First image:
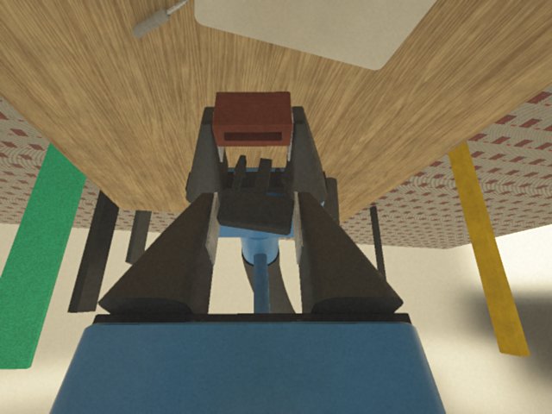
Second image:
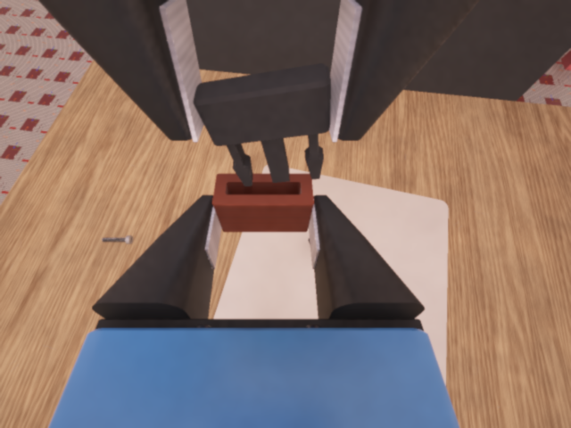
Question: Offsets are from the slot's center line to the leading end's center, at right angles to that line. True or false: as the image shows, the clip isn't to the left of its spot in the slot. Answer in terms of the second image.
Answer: True
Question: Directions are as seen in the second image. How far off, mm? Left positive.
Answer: -7.5 mm
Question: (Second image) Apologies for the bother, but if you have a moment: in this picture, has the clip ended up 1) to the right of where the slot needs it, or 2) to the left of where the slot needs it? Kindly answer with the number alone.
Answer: 1
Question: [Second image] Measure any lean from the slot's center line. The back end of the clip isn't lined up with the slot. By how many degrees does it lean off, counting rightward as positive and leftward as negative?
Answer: -10°
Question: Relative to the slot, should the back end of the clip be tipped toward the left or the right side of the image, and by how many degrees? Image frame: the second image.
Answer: Toward the right side, 10 degrees
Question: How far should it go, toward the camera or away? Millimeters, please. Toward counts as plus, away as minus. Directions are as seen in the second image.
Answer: -4.6 mm
